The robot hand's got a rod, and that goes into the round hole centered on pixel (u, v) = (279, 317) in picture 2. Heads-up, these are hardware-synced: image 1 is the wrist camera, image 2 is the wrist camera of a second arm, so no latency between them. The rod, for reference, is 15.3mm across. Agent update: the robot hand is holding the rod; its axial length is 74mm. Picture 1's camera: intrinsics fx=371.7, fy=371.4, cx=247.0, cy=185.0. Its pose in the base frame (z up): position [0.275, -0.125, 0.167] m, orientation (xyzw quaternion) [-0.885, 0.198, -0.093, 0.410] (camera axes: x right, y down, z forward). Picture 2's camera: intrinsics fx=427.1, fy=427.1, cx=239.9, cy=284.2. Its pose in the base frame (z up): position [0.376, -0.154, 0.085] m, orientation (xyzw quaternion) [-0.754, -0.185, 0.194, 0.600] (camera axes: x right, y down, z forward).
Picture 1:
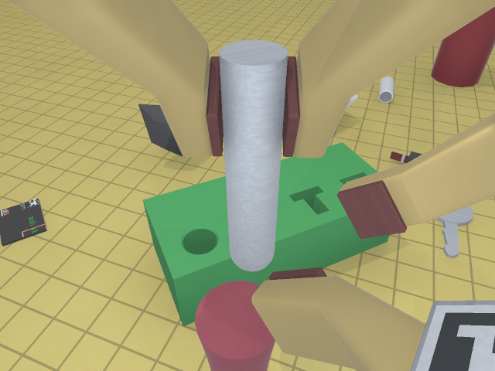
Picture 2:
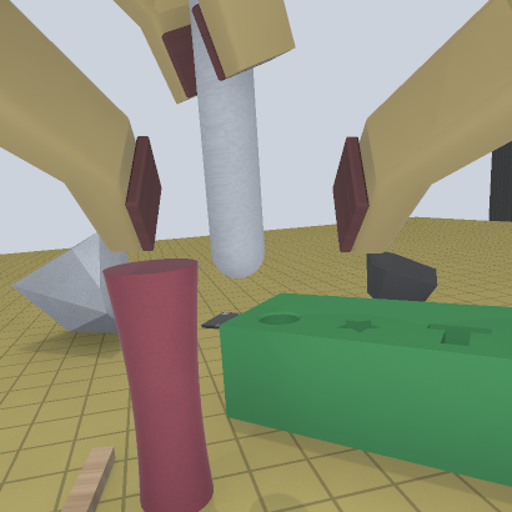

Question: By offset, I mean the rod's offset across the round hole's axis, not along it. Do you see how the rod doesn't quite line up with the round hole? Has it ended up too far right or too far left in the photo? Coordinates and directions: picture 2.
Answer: It's ended up too far left.
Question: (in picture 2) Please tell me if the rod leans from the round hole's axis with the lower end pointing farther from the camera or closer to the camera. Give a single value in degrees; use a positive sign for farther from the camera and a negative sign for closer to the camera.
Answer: 0
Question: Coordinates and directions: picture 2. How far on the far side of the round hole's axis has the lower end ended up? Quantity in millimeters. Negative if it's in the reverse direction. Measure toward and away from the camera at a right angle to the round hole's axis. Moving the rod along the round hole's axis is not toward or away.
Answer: -37
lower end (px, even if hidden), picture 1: [252, 262]
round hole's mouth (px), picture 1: [200, 239]
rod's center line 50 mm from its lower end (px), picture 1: [252, 143]
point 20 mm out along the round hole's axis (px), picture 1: [196, 208]
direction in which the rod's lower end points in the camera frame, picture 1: [0.00, 0.76, 0.65]
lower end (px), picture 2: [239, 277]
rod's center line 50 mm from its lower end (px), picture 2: [225, 92]
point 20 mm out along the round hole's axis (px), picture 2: [276, 266]
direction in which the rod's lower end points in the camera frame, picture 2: [0.07, 0.98, 0.20]
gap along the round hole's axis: 24 mm
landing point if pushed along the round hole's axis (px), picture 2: [245, 355]
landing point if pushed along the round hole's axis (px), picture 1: [251, 300]
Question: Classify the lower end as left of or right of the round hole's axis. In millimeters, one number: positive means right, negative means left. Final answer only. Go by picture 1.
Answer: 20
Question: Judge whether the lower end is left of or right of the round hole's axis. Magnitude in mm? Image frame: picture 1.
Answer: right, 20 mm
